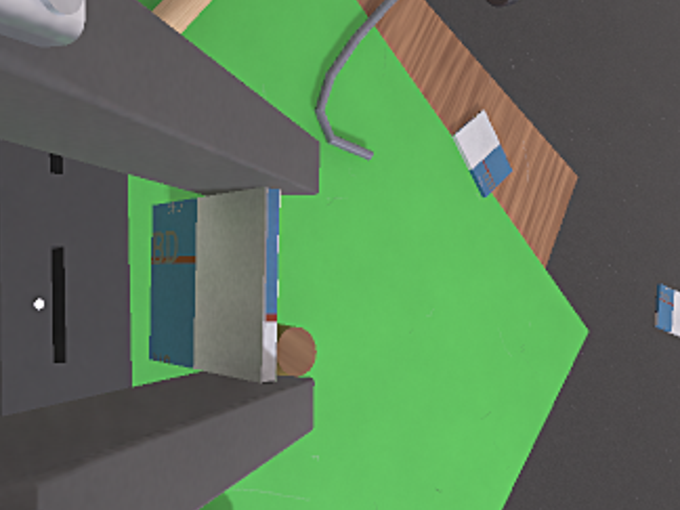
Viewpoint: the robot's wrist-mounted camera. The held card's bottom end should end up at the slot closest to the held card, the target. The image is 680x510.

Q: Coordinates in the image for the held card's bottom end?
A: [156, 282]

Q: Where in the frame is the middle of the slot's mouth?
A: [58, 304]

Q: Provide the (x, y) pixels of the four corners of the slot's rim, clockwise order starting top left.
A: [51, 245], [64, 246], [66, 362], [53, 363]

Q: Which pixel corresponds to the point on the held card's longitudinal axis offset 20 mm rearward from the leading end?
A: [221, 284]

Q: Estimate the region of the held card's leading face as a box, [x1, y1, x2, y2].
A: [148, 205, 164, 359]

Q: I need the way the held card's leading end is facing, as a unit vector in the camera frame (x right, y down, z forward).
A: [-0.59, -0.02, 0.81]

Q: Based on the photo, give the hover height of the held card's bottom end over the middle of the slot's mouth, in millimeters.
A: 49.4

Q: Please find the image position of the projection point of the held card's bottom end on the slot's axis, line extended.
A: [162, 288]

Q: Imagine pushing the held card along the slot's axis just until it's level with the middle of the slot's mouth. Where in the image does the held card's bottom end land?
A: [53, 299]

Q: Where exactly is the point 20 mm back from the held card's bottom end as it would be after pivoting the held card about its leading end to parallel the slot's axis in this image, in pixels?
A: [220, 271]

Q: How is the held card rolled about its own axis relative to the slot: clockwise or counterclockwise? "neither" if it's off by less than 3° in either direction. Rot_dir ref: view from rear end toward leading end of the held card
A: neither

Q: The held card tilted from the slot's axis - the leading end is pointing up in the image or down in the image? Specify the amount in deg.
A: 5° up

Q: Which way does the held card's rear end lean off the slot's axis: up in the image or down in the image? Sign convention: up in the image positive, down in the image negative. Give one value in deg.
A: -5
